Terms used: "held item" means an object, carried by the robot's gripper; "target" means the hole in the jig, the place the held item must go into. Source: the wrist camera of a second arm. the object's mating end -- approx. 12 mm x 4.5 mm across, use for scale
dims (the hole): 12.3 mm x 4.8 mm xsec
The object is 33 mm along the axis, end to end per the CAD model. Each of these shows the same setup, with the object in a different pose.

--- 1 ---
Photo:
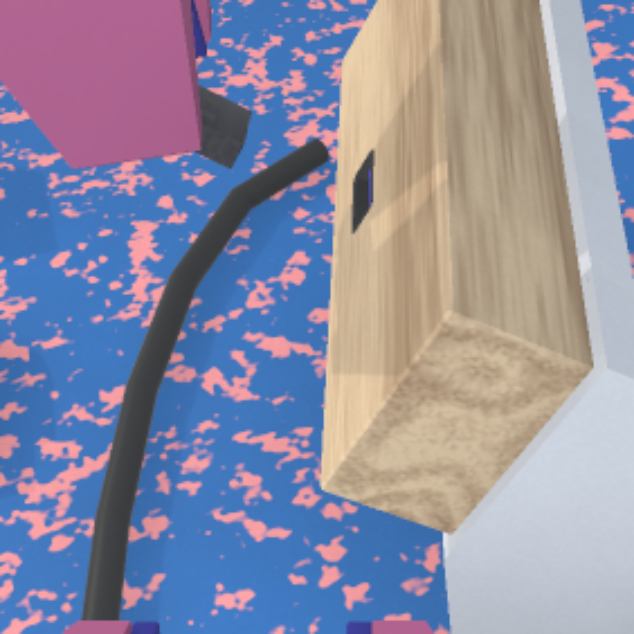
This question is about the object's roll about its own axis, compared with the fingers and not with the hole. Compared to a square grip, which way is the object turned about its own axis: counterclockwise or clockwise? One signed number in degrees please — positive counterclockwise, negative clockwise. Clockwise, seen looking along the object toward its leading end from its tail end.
11
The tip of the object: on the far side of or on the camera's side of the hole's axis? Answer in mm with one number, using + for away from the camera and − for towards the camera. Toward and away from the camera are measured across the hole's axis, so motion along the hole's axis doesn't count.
0.0
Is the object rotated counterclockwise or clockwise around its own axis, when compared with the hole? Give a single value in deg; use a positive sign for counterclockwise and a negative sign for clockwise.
11
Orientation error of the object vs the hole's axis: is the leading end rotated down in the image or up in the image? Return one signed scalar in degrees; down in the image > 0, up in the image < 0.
3
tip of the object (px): [241, 139]

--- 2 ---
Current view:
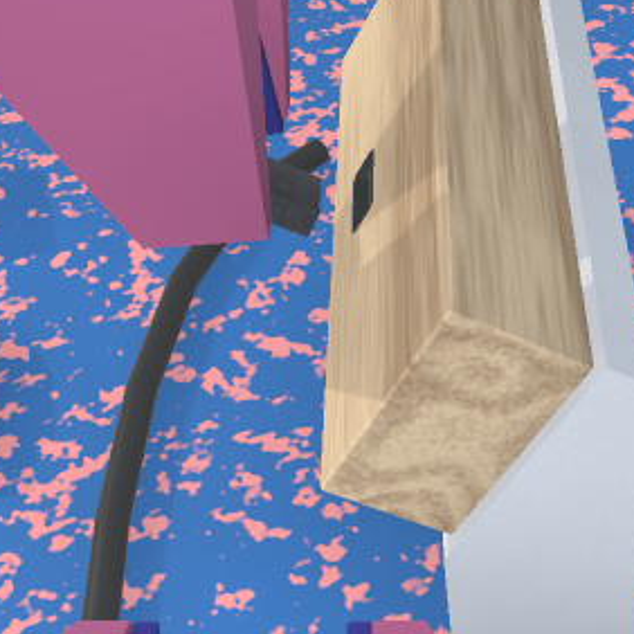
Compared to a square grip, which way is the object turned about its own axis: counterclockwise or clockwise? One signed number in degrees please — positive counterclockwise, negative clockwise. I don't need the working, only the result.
19
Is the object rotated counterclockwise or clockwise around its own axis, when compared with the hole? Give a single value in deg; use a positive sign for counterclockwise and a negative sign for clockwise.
13
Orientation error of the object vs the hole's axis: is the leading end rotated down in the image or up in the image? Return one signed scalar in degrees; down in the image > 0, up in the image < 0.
-1
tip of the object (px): [315, 207]

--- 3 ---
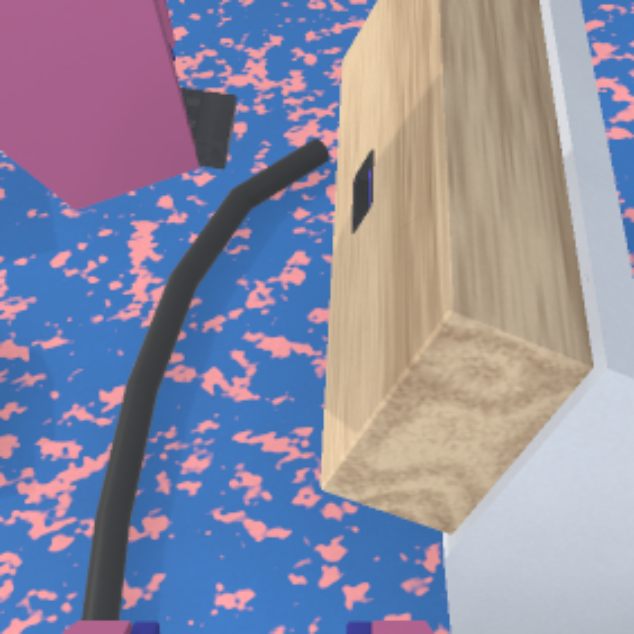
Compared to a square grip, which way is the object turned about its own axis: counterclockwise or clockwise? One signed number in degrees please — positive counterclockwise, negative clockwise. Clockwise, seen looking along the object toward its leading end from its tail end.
4
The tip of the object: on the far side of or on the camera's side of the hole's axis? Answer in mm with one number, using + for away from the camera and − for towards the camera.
-2.7
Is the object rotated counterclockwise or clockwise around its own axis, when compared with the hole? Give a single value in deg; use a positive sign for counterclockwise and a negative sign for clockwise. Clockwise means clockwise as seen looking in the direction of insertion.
0
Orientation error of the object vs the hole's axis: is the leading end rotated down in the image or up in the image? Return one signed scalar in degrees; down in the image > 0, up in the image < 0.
-15
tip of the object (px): [231, 131]
